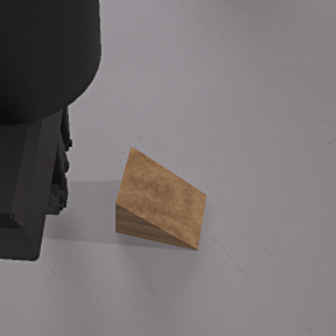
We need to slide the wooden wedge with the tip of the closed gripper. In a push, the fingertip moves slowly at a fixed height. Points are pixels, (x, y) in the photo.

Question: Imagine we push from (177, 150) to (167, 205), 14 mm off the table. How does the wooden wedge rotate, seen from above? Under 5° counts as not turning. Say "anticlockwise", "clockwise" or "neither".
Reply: clockwise

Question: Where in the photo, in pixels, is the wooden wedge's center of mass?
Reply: (151, 202)

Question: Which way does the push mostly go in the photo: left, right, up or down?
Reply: down
